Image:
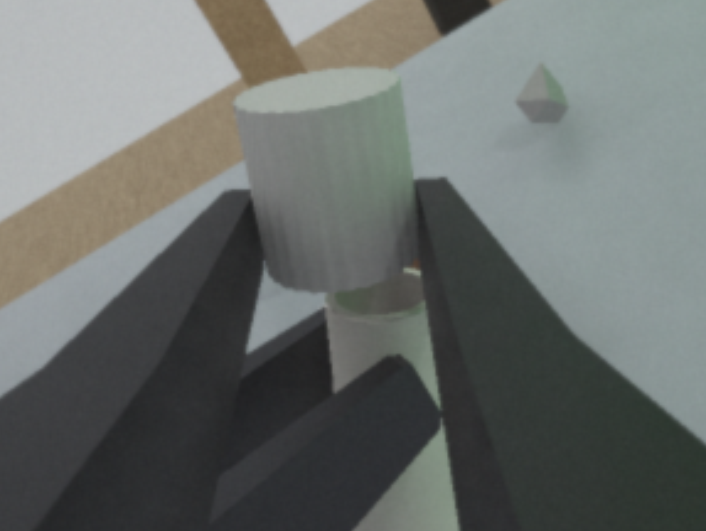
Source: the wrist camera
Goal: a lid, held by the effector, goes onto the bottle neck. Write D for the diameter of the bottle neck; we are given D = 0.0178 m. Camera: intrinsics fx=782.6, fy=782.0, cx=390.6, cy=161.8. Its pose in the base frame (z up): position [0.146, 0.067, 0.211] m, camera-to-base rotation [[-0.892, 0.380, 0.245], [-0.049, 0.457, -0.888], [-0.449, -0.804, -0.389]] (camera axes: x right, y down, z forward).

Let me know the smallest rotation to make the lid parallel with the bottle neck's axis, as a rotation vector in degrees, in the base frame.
[1, -3, 0]

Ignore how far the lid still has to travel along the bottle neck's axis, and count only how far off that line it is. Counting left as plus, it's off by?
5 mm

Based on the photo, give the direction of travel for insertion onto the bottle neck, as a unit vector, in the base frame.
[0.37, 0.16, -0.92]

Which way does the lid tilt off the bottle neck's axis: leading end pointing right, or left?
right

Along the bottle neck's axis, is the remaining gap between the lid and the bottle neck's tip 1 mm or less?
no

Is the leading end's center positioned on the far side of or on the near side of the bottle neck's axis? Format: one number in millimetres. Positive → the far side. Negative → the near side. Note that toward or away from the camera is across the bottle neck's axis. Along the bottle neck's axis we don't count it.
-1

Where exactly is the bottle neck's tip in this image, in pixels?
[382, 291]

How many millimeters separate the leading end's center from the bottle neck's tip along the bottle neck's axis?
7 mm

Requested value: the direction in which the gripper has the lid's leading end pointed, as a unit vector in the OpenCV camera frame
[0.13, 0.94, 0.32]

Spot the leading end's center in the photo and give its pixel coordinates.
[344, 254]

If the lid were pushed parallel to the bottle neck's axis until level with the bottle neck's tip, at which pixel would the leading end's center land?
[349, 299]

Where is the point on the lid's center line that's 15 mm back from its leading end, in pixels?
[328, 159]
